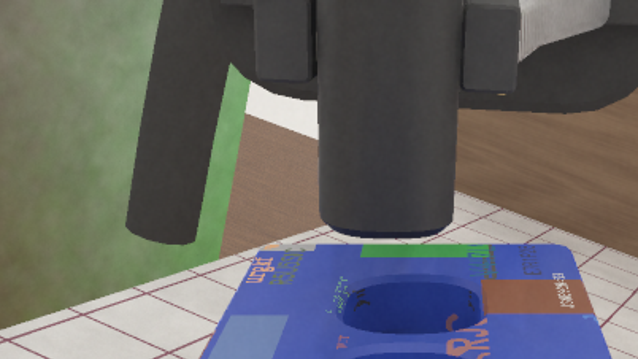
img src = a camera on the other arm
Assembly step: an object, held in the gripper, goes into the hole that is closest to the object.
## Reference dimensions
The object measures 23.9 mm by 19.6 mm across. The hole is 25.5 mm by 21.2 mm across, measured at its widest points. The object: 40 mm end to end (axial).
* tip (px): (384, 219)
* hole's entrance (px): (412, 301)
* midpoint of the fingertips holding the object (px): (385, 44)
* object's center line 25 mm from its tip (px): (387, 42)
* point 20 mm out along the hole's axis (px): (410, 173)
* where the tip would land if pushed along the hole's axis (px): (387, 302)
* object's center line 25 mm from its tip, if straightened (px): (380, 42)
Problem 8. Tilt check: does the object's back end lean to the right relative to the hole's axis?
yes
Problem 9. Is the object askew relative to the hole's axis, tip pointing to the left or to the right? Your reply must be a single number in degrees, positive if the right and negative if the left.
-2
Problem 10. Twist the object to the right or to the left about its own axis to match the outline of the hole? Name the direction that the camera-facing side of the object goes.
left
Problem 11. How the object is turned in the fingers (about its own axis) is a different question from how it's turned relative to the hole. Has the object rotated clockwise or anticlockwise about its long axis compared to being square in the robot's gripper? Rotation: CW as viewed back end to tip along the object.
anticlockwise
